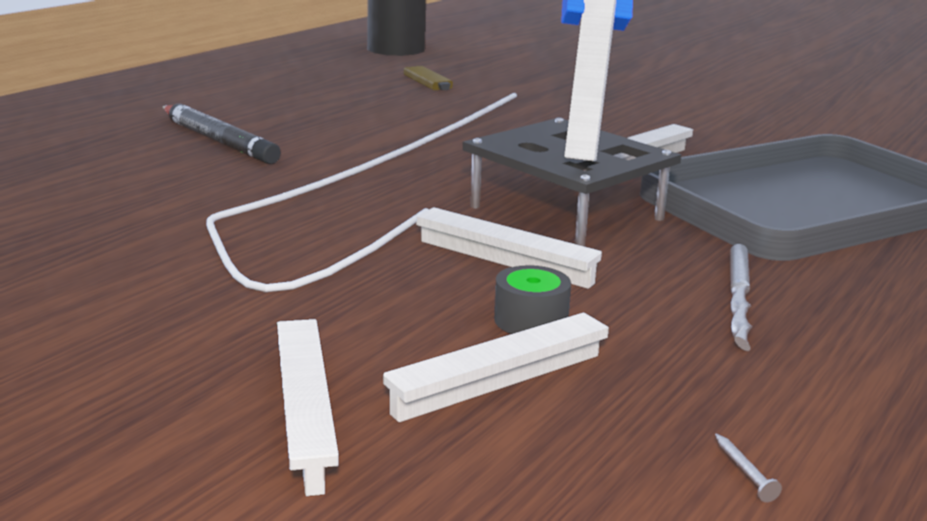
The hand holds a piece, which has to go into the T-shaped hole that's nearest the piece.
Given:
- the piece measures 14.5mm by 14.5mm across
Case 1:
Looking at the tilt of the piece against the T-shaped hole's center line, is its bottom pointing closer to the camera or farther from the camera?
Closer

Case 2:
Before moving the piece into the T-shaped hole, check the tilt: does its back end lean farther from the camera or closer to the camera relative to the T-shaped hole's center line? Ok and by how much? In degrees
18° farther

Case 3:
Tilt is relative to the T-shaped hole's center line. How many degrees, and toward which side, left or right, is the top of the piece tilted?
3 degrees, right

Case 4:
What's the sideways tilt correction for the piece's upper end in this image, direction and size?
Left, 3°

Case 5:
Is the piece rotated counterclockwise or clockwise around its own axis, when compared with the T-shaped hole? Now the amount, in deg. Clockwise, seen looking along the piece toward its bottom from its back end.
25° counterclockwise

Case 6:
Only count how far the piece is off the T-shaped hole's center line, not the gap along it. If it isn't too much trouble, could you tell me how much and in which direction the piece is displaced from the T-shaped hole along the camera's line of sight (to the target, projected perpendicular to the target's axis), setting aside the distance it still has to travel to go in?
4.9 mm toward the camera

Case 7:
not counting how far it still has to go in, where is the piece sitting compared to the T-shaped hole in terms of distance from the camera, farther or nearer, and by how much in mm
nearer, 4.9 mm
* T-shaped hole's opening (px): (584, 164)
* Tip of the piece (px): (582, 159)
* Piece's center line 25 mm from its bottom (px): (589, 108)
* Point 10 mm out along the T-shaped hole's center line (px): (585, 144)
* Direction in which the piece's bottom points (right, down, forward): [-0.11, 0.99, 0.11]
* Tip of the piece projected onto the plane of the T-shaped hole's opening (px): (582, 167)
